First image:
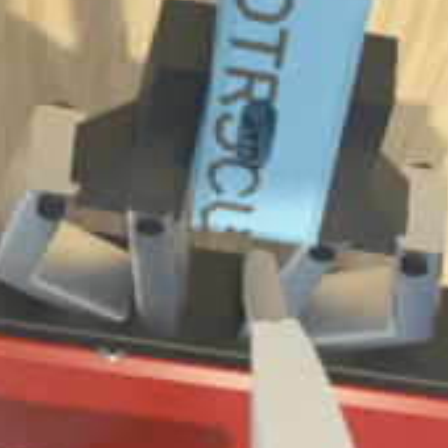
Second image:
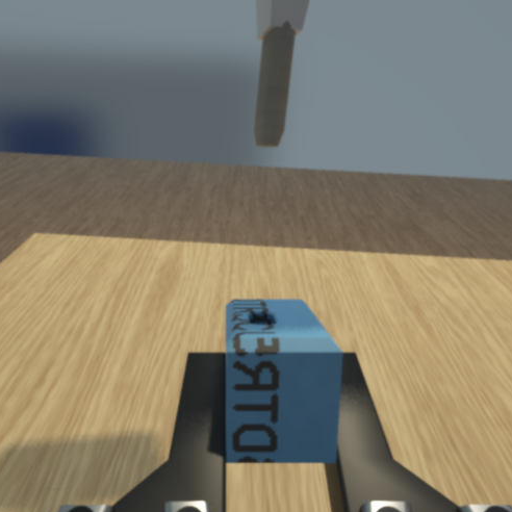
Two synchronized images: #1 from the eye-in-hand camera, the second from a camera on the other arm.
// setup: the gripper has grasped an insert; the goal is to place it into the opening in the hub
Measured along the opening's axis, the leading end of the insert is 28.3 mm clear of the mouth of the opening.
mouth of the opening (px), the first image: [255, 136]
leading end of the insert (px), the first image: [257, 272]
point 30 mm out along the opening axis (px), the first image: [264, 250]
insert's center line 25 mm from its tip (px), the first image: [284, 408]
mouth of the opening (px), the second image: [262, 317]
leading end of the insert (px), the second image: [266, 146]
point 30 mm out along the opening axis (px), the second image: [265, 136]
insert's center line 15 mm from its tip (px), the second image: [278, 37]
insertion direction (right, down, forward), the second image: [0.00, 0.97, 0.23]
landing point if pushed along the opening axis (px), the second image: [263, 322]
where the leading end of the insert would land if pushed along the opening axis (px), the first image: [250, 164]
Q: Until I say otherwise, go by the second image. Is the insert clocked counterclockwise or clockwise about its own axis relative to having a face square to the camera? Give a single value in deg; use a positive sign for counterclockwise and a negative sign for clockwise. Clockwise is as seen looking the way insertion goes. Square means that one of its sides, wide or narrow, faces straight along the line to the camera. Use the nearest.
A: 14.3
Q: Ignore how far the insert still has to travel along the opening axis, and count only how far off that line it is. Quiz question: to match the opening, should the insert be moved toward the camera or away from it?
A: Away from it
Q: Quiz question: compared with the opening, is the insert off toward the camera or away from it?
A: Toward it
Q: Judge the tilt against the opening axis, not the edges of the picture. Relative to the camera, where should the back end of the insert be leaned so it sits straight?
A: Away from the camera
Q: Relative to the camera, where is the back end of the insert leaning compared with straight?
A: Toward the camera
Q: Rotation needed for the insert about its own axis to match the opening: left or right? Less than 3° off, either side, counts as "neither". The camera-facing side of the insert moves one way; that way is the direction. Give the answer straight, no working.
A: left
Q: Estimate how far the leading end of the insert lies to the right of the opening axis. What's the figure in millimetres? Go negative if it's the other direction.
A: 0.3
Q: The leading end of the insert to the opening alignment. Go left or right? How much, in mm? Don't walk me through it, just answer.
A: left, 0.3 mm
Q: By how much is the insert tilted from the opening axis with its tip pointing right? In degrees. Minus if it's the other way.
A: -5.2
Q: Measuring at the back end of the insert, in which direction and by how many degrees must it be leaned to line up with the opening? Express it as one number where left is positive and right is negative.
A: +5.2°
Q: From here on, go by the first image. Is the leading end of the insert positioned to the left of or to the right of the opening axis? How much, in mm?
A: left, 0.9 mm
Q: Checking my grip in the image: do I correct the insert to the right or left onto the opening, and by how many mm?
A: Right, 0.9 mm
